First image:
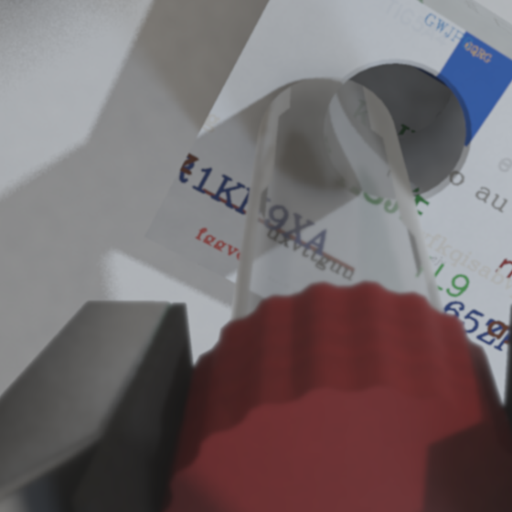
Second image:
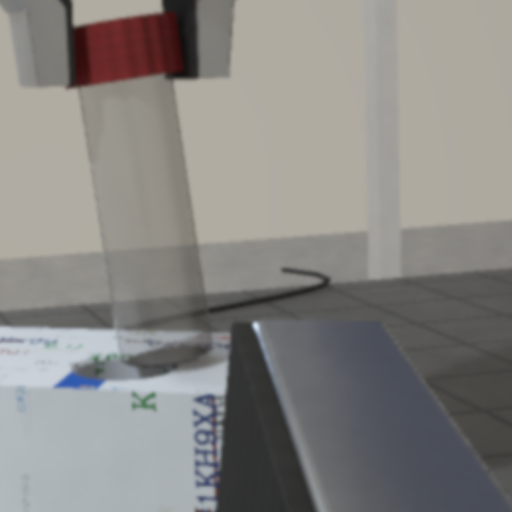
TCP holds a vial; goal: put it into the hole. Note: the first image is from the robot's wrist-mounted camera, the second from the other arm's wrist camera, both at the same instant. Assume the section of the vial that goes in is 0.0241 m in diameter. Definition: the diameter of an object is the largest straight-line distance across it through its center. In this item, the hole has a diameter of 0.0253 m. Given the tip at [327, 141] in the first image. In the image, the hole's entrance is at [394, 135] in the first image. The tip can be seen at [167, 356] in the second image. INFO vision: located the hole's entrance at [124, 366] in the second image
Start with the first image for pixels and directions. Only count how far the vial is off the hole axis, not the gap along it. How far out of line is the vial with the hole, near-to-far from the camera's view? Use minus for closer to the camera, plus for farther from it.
+2.5 mm

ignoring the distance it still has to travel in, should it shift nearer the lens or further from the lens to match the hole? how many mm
nearer the lens, 2.5 mm

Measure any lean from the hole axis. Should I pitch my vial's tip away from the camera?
Yes.

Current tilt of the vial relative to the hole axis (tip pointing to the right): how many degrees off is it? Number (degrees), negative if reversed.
-6
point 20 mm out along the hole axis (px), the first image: [393, 176]
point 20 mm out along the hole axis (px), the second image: [120, 289]
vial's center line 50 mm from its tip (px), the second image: [137, 164]
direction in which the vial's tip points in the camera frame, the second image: [0.16, 0.98, 0.08]
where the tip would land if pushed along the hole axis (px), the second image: [167, 361]
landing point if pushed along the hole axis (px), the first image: [328, 139]
